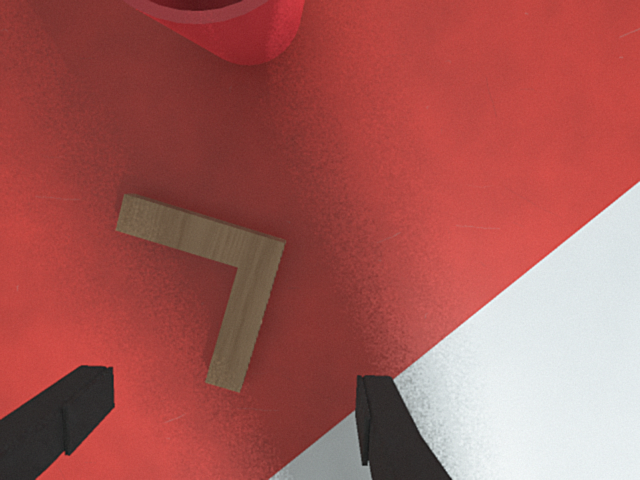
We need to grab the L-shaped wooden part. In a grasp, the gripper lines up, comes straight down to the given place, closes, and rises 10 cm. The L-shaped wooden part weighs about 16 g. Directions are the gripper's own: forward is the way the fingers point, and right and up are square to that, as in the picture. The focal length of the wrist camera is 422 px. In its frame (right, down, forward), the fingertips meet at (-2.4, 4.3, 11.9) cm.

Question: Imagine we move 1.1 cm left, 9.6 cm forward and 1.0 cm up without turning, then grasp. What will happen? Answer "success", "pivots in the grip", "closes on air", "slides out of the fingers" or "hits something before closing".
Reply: success

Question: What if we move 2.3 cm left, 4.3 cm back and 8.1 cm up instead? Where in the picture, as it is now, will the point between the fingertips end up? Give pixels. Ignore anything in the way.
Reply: (33, 26)

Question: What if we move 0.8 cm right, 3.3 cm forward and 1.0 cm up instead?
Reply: (275, 320)

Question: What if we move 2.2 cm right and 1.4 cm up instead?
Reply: (314, 347)
